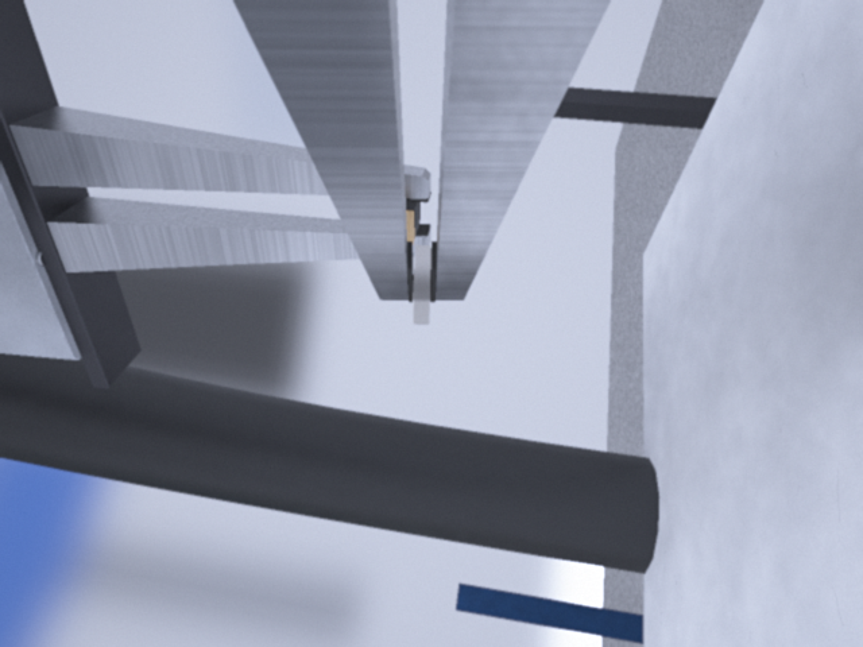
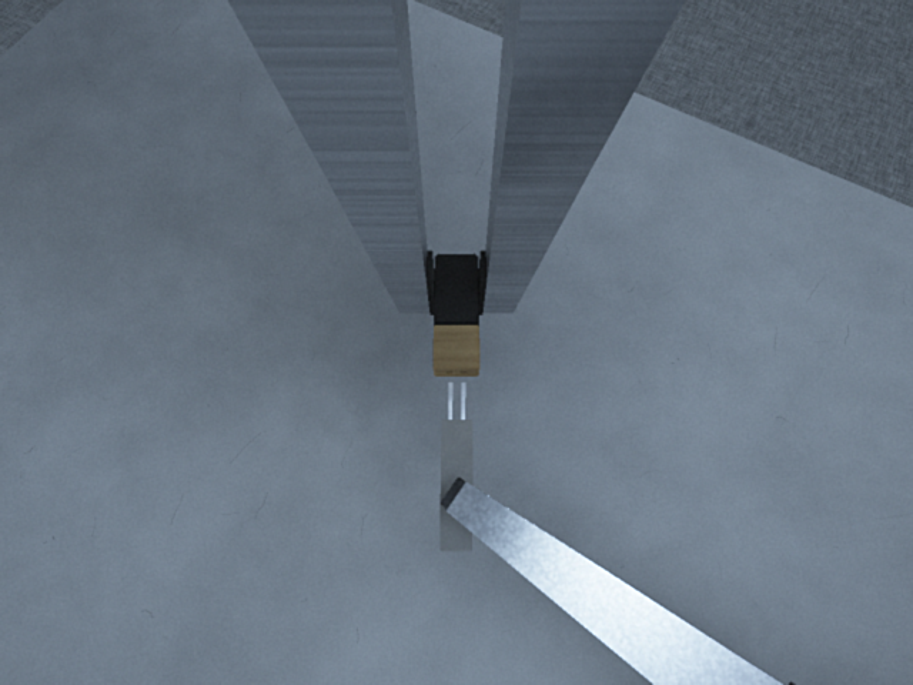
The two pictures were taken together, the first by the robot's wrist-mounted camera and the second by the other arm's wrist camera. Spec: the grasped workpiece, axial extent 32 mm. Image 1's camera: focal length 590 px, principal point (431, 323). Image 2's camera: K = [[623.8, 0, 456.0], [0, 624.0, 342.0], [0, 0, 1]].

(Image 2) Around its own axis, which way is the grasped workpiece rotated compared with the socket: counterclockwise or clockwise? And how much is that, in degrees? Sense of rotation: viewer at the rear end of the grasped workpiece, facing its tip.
0.9 degrees clockwise

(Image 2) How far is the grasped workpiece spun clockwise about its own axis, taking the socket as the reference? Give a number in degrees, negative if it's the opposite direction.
+0.9

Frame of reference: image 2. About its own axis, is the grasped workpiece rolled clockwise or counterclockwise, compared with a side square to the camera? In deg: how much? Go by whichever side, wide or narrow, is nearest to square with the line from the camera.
Hard to tell from this view: somewhere between 22.0 degrees clockwise and 19.0 degrees counterclockwise. A closer look or another angle would help.

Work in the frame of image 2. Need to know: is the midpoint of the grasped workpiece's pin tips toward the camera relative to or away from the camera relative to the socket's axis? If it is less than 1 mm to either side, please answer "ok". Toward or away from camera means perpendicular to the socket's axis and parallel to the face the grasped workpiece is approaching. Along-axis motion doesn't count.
Away

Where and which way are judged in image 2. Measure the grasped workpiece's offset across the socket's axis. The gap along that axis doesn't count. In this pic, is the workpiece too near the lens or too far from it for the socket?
Too far

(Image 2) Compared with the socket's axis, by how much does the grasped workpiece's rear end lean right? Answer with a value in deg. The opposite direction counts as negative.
-0.4

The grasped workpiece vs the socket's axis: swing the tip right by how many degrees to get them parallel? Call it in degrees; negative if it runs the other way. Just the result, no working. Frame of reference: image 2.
-0.4

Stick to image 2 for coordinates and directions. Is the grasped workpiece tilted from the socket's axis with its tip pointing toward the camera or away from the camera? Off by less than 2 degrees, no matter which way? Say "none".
Toward

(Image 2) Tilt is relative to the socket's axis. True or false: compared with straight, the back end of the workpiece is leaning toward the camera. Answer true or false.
false

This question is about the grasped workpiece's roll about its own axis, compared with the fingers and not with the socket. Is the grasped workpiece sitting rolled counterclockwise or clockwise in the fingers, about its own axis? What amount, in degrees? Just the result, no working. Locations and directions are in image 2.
0.9 degrees clockwise
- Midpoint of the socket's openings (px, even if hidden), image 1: (397, 240)
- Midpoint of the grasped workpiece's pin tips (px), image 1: (423, 241)
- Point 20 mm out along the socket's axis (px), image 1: (383, 280)
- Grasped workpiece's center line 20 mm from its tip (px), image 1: (422, 283)
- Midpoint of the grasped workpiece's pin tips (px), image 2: (457, 383)
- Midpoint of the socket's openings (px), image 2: (456, 373)
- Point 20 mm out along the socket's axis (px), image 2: (456, 480)
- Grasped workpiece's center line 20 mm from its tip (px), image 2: (456, 485)
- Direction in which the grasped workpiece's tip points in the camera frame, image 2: [0.01, -0.98, 0.22]
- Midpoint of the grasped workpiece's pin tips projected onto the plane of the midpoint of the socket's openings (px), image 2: (457, 382)
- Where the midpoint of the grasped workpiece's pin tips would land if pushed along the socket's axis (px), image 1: (423, 241)
